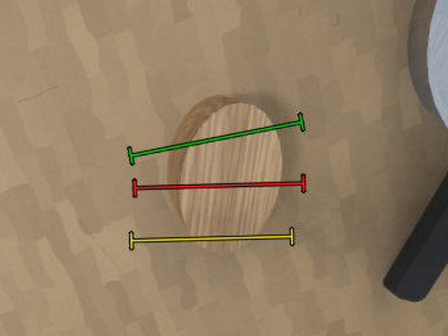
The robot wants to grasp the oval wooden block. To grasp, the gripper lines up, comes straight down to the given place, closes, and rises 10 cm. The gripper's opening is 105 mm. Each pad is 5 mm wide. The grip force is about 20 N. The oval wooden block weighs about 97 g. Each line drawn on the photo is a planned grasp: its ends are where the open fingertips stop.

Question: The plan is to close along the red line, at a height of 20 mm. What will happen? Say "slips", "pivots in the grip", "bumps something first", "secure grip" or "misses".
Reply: secure grip
